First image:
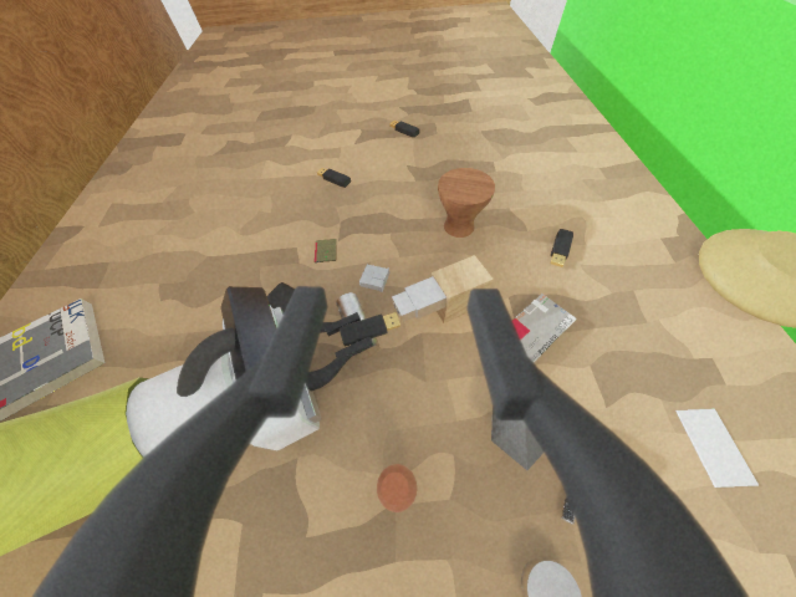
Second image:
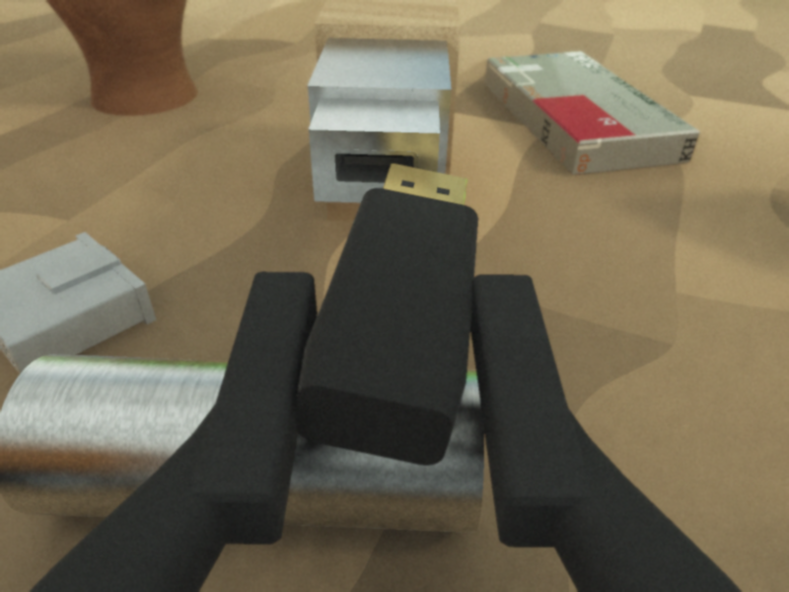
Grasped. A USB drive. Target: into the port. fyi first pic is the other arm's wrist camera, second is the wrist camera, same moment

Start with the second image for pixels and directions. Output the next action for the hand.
Tilt the USB drive's back end 6 deg right, pivoting on its tip. Turn it 8 deg counterclockwise, as seen from its back end. Move the USB drive 8.4 mm left and 0.6 mm toward the camera. Then guide it straight in.
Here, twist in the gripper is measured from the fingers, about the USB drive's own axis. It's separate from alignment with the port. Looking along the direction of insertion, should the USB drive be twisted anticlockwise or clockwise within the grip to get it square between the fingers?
anticlockwise
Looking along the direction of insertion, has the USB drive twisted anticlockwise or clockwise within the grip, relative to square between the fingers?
clockwise
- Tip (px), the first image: [398, 319]
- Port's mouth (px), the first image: [397, 309]
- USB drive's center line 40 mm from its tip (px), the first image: [352, 333]
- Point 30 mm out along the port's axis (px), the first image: [364, 323]
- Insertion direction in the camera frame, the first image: [0.91, -0.38, 0.18]
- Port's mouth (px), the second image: [374, 168]
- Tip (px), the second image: [426, 183]
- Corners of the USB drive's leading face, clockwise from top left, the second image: [391, 162], [467, 177], [461, 203], [387, 188]
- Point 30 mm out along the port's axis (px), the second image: [357, 283]
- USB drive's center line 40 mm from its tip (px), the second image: [386, 361]
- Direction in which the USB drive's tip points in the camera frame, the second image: [0.15, -0.61, 0.78]
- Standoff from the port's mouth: 2.4 mm
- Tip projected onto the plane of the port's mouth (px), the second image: [426, 175]
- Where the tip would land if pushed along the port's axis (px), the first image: [401, 318]
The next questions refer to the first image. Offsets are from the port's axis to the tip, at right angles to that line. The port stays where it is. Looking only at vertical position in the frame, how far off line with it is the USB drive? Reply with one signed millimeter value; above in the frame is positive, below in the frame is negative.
-7.9 mm
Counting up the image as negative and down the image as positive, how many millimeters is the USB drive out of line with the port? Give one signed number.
+7.9 mm
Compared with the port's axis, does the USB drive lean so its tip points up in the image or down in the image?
Down
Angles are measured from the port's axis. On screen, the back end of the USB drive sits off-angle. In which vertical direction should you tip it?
Down
